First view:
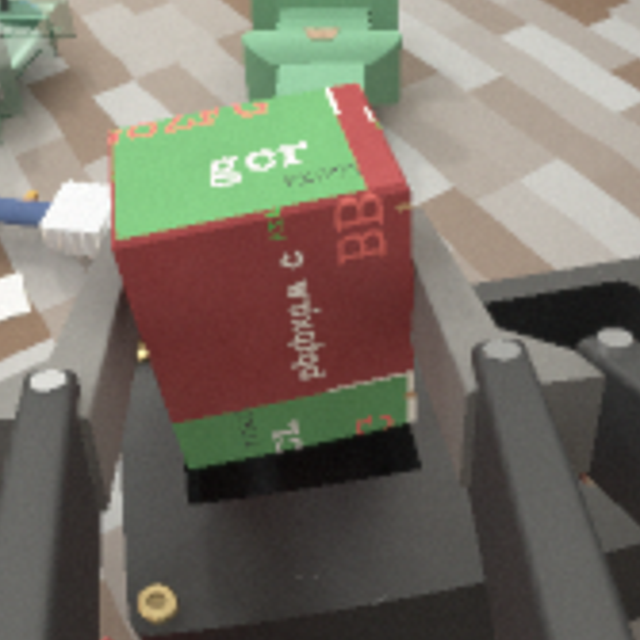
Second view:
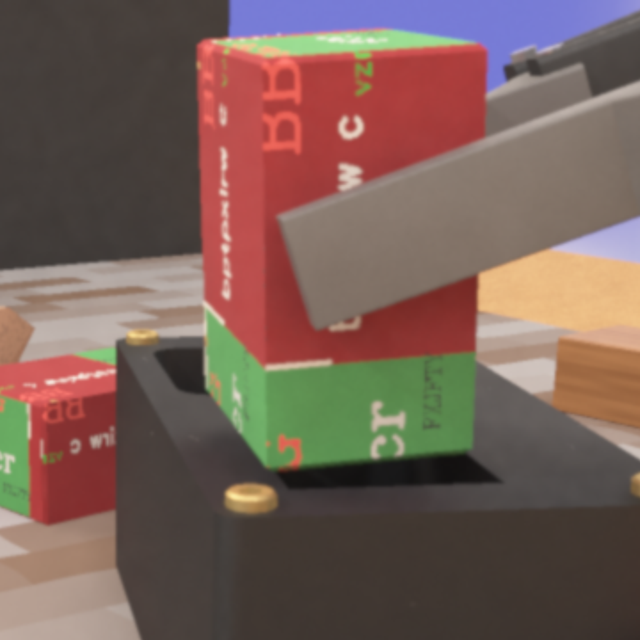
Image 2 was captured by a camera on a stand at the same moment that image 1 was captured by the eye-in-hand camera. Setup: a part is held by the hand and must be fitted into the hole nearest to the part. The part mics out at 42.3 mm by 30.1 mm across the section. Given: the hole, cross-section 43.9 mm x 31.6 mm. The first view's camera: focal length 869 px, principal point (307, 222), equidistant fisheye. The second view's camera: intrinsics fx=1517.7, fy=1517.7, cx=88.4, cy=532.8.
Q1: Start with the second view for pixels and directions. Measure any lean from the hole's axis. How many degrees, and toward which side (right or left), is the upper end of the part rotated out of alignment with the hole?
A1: 2° to the left

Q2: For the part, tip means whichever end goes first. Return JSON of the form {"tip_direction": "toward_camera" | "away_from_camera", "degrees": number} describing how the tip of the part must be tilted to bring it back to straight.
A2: {"tip_direction": "toward_camera", "degrees": 4}

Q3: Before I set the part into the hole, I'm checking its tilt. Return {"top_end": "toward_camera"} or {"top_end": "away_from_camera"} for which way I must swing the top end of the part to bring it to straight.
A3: {"top_end": "away_from_camera"}

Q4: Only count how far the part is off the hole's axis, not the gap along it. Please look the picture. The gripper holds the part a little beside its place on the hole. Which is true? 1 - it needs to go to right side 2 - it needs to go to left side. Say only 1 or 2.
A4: 1

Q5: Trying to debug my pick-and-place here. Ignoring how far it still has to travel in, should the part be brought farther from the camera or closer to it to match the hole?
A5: Farther

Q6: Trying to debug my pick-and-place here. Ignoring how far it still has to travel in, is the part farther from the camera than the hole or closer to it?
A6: Closer

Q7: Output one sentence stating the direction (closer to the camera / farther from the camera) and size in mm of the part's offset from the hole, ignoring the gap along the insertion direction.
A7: The part is 1 mm closer to the camera.
